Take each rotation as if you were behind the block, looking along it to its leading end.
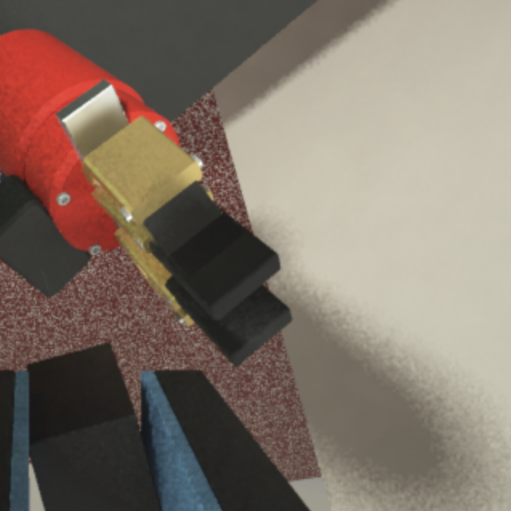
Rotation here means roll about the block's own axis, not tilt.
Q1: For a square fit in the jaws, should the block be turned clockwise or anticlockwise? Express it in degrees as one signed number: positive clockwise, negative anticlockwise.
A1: 15
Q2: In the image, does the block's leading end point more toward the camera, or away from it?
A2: away
